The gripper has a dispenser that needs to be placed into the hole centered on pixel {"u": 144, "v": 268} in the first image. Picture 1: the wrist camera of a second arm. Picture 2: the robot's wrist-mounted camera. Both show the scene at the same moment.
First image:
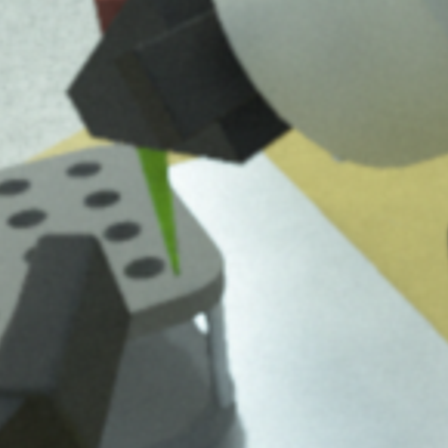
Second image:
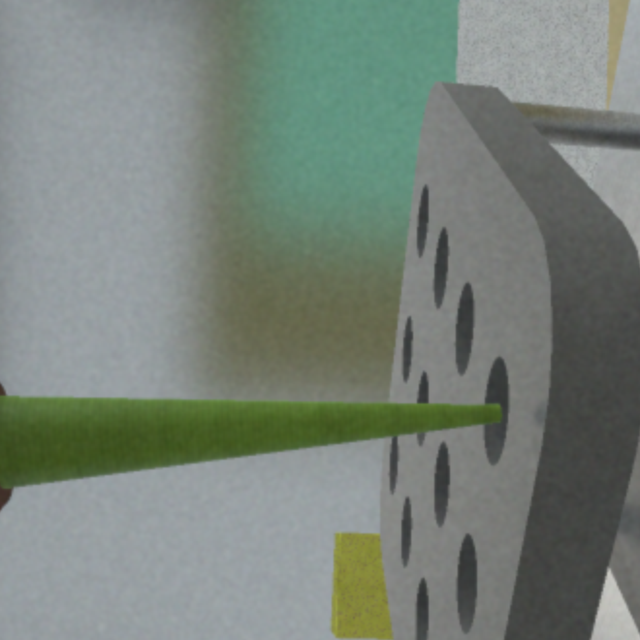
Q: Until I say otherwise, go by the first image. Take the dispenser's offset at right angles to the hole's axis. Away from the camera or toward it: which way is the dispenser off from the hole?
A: toward
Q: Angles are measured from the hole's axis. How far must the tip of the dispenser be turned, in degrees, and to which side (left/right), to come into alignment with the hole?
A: 4 degrees, left
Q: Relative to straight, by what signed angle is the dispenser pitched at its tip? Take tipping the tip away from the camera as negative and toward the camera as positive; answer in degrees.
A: -5°
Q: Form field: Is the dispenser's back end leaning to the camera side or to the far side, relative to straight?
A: The back end leans 5° to the camera side.
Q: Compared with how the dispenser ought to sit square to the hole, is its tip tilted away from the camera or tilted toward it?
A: Away from the camera
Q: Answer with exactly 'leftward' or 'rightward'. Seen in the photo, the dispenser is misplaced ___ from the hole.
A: rightward
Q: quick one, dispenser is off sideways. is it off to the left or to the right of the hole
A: to the right
